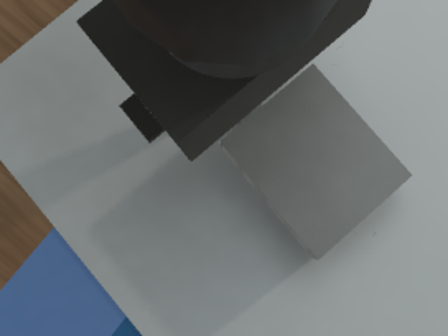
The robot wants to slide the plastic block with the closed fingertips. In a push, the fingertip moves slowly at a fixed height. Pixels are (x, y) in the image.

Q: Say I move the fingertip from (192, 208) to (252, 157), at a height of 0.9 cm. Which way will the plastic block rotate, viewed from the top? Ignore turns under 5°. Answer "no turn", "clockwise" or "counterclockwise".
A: clockwise
